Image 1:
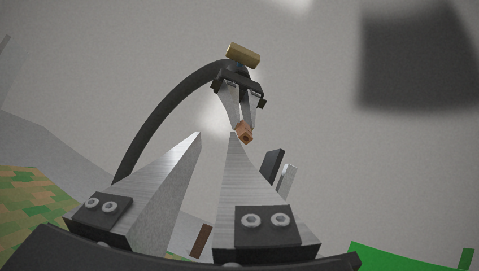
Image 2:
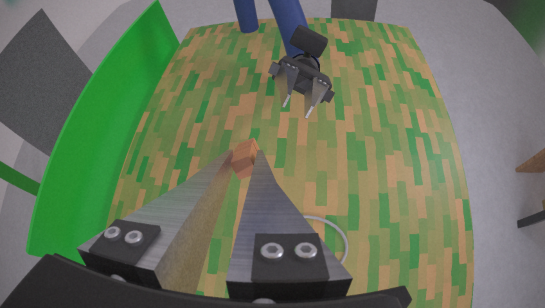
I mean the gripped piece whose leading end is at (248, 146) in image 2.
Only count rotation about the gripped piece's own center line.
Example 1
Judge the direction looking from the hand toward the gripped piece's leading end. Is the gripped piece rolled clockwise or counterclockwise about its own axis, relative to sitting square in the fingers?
Counterclockwise
